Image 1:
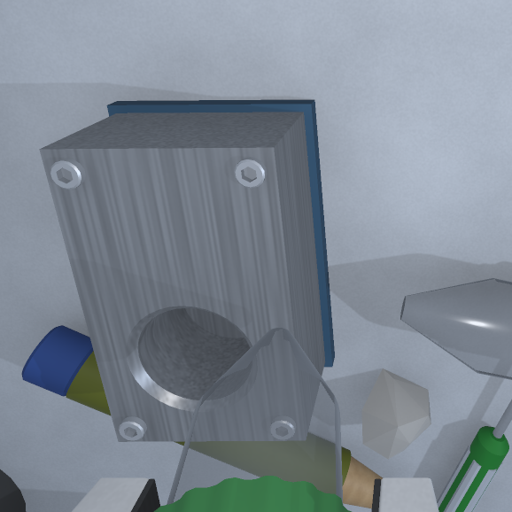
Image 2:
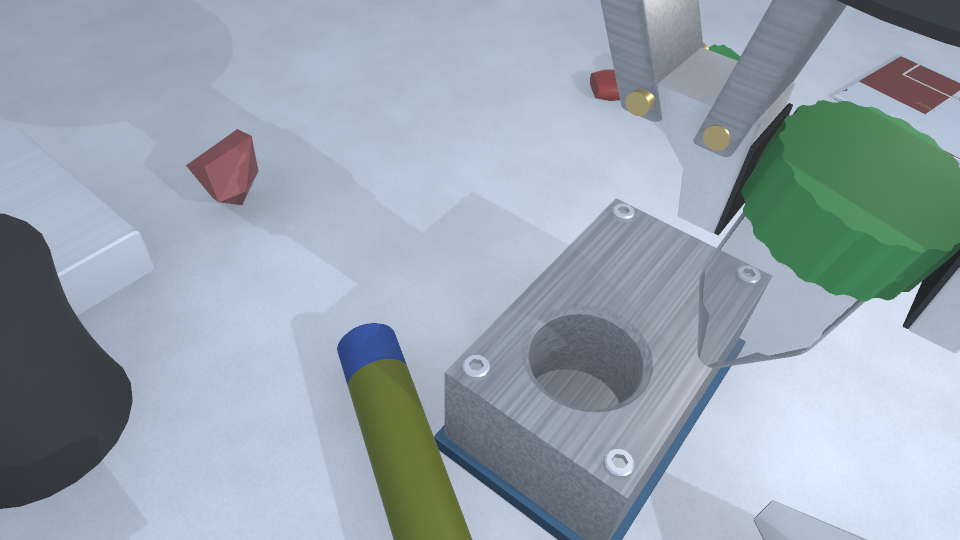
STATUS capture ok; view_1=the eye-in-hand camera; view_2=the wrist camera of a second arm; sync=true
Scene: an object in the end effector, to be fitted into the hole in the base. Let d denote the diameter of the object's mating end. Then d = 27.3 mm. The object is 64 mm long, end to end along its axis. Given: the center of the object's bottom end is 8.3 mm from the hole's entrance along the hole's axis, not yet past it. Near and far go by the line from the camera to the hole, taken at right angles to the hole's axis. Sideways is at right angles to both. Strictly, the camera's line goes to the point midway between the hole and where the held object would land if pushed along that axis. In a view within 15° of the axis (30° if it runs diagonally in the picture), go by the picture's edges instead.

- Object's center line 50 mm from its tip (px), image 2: [830, 223]
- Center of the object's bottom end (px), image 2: [711, 355]
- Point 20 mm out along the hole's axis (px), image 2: [600, 304]
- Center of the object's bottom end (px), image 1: [278, 339]
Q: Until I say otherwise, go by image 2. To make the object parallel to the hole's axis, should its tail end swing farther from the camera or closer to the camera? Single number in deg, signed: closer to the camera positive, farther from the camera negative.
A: -3
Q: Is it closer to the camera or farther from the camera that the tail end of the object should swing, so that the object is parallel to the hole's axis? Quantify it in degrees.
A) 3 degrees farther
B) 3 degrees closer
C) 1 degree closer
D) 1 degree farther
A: A
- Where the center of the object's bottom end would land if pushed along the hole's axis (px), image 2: [701, 374]
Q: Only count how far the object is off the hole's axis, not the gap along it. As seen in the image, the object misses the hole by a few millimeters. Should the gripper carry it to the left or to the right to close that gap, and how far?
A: To the left, 28 mm
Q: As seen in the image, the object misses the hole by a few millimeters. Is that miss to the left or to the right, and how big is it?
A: To the right, 28 mm
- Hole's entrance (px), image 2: [587, 354]
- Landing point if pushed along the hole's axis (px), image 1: [286, 318]
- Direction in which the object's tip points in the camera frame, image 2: [-0.16, 0.58, 0.80]
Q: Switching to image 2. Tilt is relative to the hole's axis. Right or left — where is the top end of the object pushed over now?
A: It is pushed over to the right.
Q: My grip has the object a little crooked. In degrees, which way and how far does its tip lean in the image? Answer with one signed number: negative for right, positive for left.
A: 9°
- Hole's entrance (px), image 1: [192, 361]
